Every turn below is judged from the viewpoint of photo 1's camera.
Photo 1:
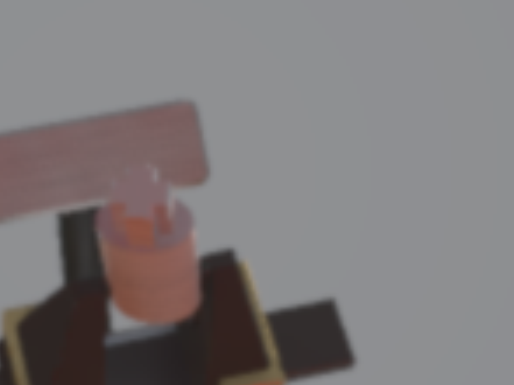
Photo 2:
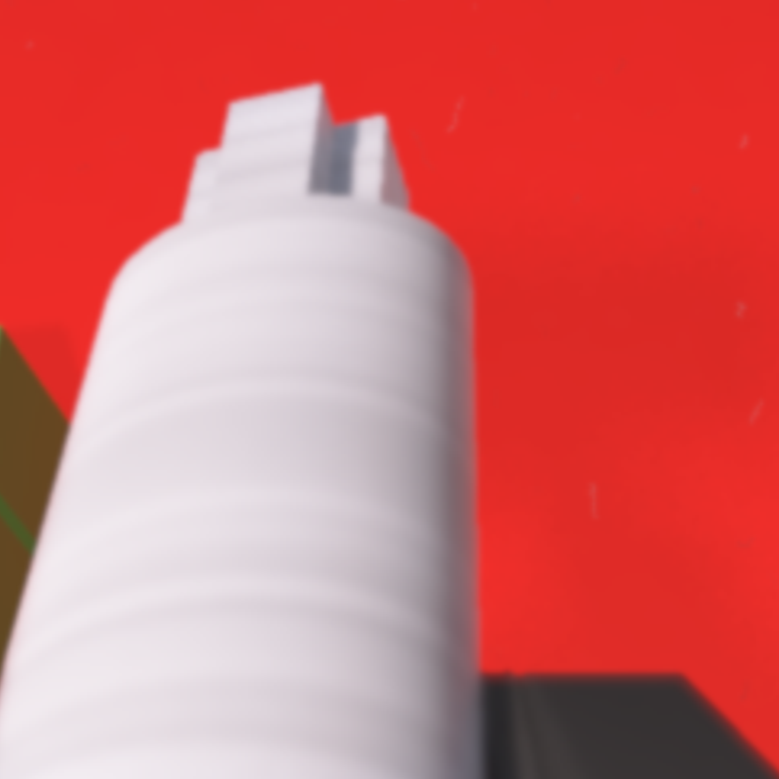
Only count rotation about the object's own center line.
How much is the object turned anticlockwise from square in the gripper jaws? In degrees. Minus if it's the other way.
-18
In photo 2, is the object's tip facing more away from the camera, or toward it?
Away
